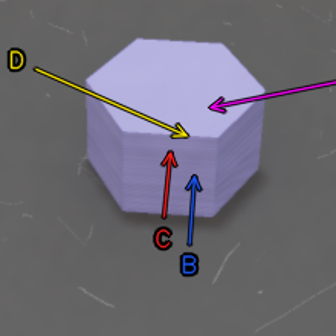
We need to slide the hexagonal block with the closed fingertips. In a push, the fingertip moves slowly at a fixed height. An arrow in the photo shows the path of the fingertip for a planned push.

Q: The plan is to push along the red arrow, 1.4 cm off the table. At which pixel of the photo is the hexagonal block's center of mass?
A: (173, 125)

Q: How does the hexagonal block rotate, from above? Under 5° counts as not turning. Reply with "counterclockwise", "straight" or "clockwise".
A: straight
